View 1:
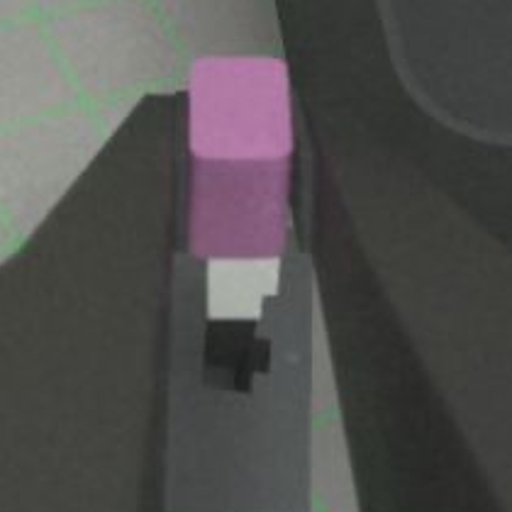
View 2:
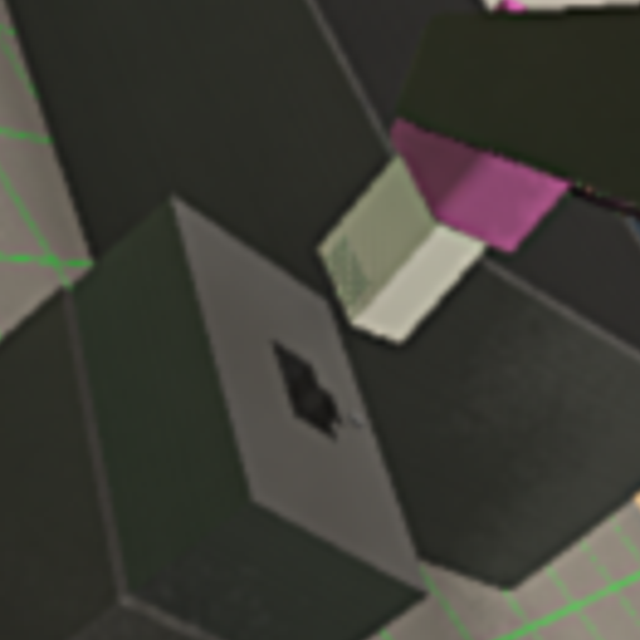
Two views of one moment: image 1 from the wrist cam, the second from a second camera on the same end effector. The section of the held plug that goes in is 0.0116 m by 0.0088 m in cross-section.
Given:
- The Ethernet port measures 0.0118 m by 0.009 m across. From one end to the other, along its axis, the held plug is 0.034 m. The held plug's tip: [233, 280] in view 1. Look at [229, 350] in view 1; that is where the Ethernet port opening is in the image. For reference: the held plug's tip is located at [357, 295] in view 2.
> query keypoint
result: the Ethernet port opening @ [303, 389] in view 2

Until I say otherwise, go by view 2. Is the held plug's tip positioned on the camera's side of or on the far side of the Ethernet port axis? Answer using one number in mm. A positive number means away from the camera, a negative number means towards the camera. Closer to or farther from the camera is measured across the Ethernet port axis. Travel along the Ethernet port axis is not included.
2
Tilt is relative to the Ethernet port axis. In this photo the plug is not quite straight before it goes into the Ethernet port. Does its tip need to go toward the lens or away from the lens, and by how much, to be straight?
Toward the lens, 6°
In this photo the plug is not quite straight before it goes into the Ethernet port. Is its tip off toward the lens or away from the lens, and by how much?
Away from the lens, 6°
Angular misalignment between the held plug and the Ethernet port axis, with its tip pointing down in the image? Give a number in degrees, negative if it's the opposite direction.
8
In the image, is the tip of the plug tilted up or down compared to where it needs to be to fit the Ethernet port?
down
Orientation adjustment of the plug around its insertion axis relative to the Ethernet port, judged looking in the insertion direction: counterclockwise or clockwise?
clockwise
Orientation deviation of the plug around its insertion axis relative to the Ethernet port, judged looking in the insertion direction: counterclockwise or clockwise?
counterclockwise
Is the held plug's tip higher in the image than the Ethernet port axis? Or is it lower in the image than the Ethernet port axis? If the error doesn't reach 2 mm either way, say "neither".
higher
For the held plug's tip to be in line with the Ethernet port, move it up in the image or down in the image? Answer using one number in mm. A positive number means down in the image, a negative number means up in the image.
4
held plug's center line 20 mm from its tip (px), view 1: [236, 183]
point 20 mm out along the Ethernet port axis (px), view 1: [260, 267]
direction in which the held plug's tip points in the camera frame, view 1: [0.00, 0.73, 0.68]
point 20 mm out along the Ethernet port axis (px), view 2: [446, 271]
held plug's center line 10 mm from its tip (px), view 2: [417, 228]
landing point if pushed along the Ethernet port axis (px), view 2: [284, 357]
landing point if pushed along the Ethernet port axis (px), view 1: [218, 322]
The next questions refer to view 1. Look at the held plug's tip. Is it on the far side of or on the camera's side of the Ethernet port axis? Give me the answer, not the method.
far side
